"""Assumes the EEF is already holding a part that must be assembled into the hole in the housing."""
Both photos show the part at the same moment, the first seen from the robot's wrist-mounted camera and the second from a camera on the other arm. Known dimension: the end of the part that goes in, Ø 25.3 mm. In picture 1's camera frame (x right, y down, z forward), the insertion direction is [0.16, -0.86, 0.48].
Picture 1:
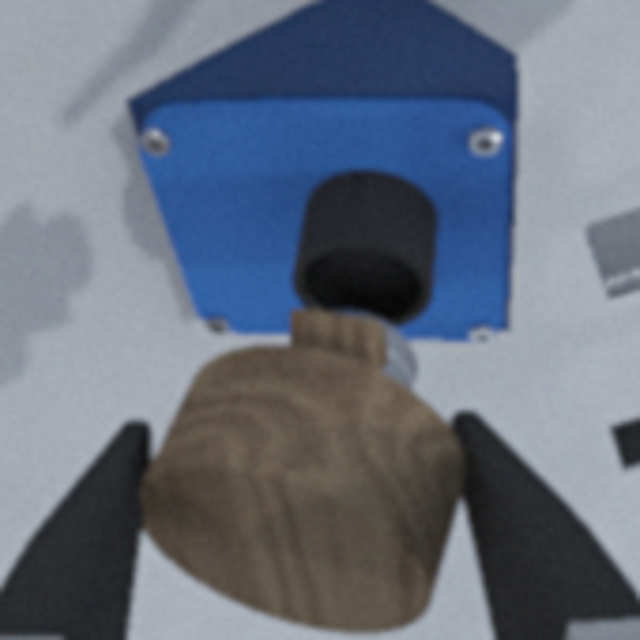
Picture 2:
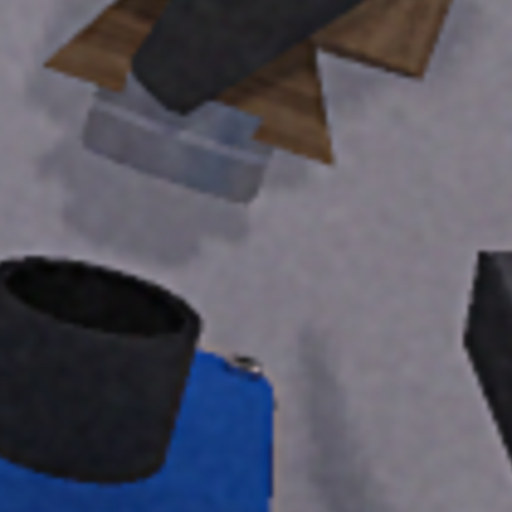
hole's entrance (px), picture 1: [362, 288]
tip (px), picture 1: [358, 351]
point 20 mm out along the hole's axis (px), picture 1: [352, 363]
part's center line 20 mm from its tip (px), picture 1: [329, 429]
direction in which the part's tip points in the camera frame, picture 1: [0.33, -0.80, 0.51]
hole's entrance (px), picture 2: [95, 297]
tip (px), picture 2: [165, 173]
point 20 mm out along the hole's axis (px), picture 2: [129, 164]
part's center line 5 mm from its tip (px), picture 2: [178, 139]
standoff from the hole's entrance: 20.5 mm
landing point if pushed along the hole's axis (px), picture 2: [129, 311]
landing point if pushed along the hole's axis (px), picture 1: [368, 273]

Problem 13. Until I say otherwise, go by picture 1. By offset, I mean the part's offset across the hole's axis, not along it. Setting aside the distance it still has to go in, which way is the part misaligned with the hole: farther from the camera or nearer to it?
Nearer

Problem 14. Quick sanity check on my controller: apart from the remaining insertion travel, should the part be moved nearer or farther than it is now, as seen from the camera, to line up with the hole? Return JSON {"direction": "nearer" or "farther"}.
{"direction": "farther"}

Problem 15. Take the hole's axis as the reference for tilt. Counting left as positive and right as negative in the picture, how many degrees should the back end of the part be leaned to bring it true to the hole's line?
-10°

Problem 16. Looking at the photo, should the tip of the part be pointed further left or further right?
It should be pointed further left.

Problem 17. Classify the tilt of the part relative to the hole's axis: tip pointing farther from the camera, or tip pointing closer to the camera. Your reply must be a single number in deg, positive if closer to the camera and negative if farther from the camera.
-3

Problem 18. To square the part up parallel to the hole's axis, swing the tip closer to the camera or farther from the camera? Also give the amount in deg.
3 deg closer
